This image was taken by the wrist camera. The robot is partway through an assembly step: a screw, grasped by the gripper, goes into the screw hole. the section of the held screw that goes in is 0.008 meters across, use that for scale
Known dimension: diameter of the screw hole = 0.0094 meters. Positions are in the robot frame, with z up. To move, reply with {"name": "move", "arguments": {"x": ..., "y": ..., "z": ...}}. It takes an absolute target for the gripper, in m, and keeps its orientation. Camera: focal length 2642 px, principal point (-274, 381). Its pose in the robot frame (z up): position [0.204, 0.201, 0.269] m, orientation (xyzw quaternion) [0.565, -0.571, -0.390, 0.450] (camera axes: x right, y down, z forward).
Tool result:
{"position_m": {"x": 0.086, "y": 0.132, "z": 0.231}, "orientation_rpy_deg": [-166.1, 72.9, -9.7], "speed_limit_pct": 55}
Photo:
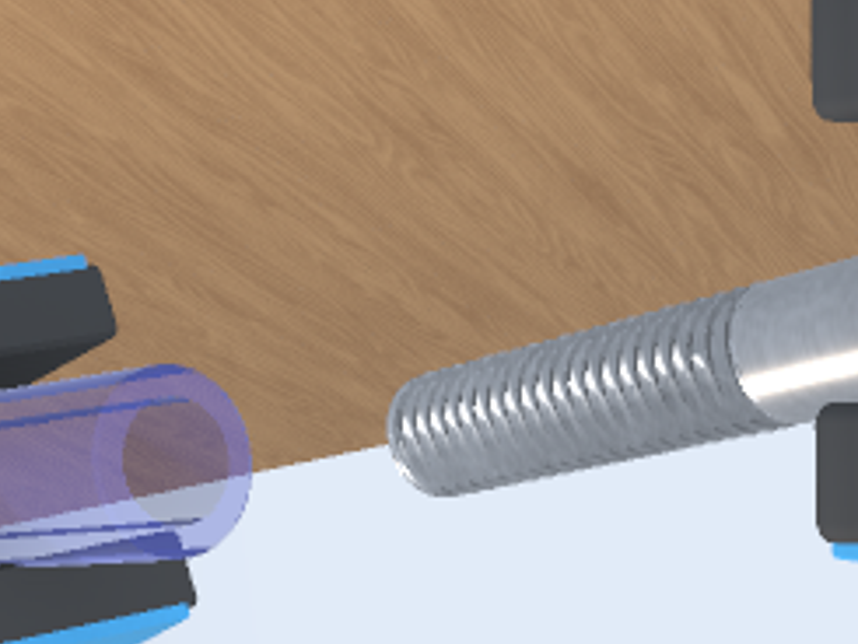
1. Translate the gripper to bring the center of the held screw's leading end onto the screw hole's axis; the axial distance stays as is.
{"name": "move", "arguments": {"x": 0.085, "y": 0.131, "z": 0.231}}

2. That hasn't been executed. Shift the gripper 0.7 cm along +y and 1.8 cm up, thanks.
{"name": "move", "arguments": {"x": 0.086, "y": 0.139, "z": 0.249}}
